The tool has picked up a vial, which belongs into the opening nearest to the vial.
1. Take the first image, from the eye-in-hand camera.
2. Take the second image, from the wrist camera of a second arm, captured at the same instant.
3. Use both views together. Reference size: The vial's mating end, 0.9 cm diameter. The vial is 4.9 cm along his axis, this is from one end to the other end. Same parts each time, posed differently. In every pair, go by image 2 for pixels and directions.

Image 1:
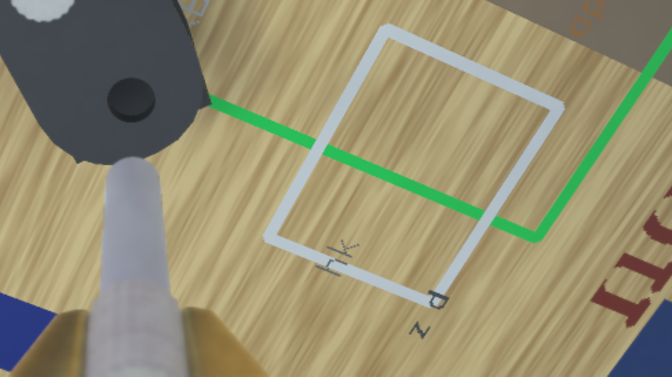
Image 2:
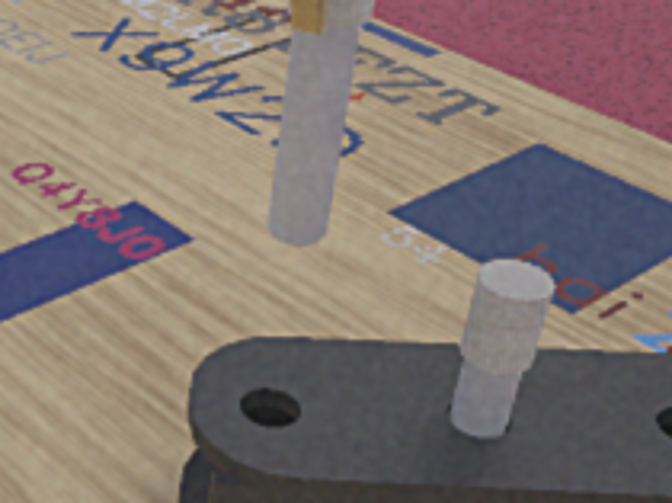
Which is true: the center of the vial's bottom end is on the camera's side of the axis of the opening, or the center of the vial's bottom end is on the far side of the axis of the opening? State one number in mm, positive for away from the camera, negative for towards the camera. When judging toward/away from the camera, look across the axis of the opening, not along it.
0.0
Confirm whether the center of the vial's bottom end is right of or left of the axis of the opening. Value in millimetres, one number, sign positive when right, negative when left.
0.0
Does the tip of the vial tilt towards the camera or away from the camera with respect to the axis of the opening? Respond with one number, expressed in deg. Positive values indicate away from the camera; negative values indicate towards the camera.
0
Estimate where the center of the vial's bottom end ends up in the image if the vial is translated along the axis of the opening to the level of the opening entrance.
[270, 407]

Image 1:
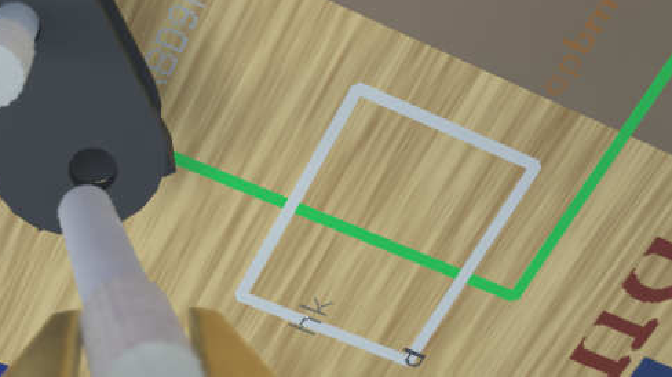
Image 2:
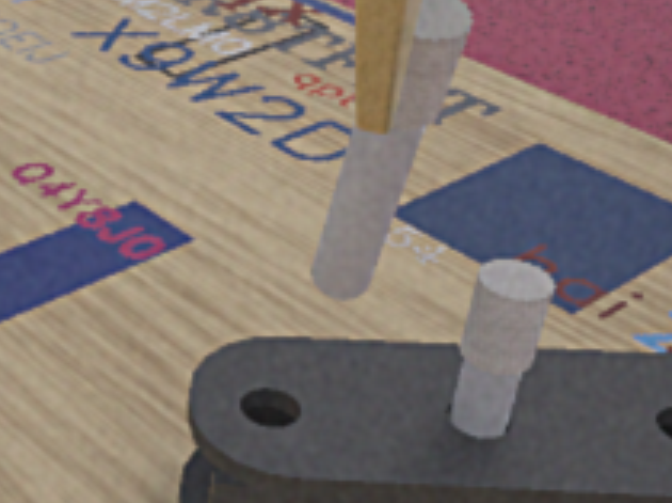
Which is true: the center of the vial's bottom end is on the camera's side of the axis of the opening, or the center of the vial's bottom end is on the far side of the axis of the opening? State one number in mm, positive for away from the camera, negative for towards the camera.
-1.8
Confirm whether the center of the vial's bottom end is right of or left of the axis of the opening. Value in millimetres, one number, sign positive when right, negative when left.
7.3
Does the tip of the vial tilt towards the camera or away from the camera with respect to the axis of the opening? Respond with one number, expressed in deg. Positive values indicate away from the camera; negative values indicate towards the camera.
13
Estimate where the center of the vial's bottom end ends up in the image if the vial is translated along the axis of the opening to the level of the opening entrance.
[314, 422]
